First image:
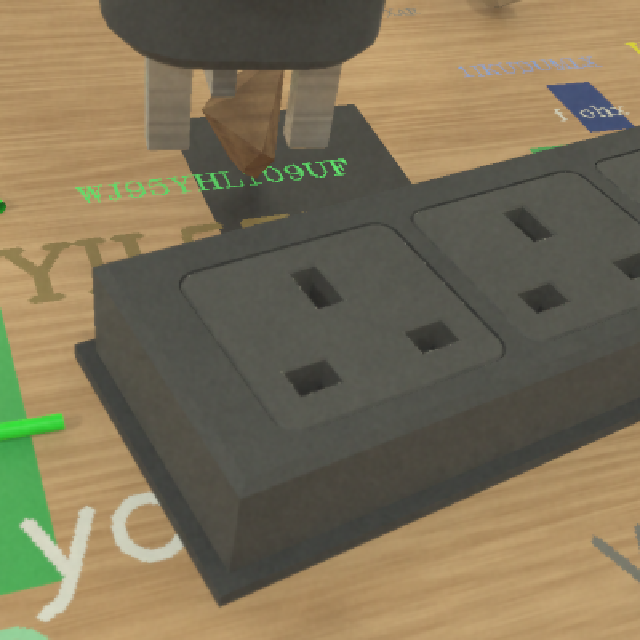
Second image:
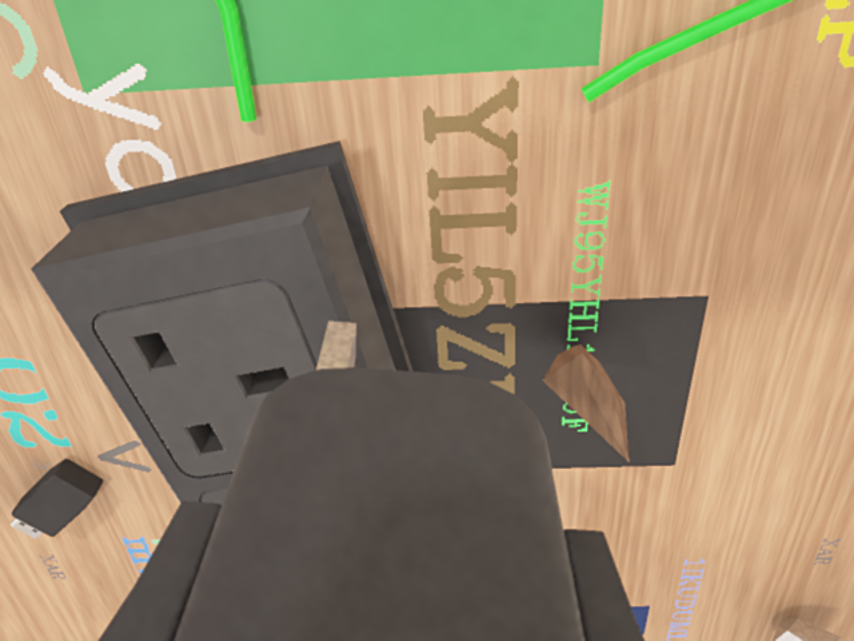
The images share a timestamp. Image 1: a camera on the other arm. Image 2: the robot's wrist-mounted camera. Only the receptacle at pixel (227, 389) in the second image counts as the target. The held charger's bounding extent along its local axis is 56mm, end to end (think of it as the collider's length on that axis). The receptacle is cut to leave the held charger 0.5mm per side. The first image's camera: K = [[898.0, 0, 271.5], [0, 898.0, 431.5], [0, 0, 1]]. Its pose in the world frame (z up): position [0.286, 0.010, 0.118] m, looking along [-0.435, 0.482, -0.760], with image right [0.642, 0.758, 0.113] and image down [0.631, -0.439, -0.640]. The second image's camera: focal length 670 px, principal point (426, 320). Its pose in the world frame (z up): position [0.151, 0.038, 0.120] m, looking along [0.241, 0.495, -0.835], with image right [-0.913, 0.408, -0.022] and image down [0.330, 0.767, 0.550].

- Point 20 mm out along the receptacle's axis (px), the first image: (366, 209)
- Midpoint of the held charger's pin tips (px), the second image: (402, 399)
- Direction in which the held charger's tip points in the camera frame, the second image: [0.02, -0.55, 0.84]
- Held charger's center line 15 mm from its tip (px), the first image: (233, 19)
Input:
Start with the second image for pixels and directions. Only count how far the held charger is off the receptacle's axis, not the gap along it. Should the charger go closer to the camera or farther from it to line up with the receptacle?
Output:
Farther
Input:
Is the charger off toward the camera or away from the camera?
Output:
toward the camera
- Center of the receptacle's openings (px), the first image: (341, 314)
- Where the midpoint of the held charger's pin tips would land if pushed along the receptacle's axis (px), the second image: (407, 342)
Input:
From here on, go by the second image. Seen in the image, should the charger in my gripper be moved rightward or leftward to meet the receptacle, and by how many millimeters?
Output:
Leftward, 29.0 mm
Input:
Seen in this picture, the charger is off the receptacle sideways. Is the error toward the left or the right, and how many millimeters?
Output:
Toward the right, 29.0 mm
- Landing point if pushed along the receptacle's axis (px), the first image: (220, 191)
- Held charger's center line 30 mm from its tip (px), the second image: (390, 562)
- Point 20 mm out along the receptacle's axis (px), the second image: (194, 468)
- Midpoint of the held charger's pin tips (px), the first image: (226, 111)
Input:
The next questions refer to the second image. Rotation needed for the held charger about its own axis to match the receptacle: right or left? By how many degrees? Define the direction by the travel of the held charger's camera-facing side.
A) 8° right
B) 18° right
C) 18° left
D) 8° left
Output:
C
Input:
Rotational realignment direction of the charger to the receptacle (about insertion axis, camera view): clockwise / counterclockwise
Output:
counterclockwise
